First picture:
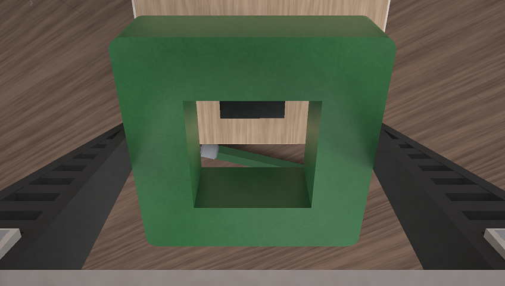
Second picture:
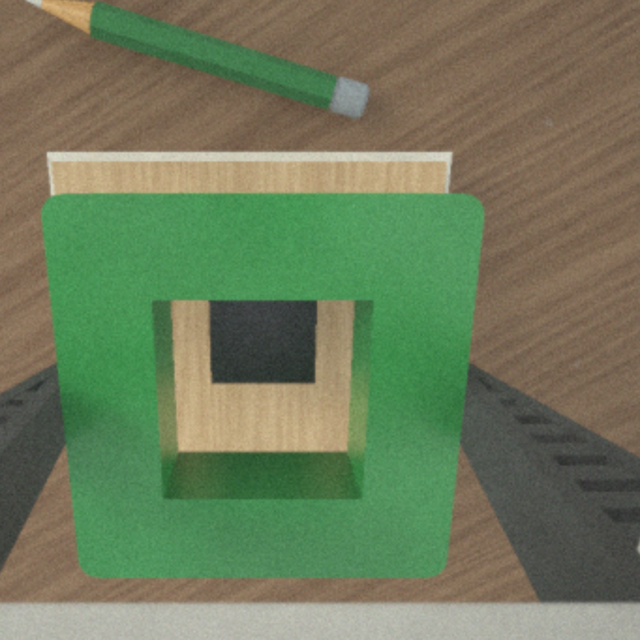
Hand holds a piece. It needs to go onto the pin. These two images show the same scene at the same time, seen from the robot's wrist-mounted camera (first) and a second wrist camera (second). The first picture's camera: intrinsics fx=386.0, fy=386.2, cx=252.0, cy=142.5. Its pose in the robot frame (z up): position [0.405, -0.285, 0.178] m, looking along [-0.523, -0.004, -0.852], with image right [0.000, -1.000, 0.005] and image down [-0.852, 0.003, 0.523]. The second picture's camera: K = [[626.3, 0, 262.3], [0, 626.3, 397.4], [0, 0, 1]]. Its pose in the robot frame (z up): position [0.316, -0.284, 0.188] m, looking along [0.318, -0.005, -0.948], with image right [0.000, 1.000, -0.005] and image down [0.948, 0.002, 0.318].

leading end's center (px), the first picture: (252, 122)
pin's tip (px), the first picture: (252, 88)
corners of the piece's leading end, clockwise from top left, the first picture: (130, 15), (374, 15), (344, 203), (160, 203)
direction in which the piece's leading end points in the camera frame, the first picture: [0.00, -0.52, 0.85]
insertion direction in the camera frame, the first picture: [0.00, -0.52, 0.85]
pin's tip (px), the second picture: (263, 332)
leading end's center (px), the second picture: (262, 370)
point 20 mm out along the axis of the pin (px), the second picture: (262, 354)
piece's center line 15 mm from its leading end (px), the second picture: (262, 395)
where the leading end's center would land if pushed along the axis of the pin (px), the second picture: (263, 337)
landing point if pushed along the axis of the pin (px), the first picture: (252, 86)

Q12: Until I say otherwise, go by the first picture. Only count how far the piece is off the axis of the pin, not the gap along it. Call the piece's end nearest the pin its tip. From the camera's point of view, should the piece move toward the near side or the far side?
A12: Toward the far side.

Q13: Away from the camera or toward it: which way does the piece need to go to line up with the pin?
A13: away
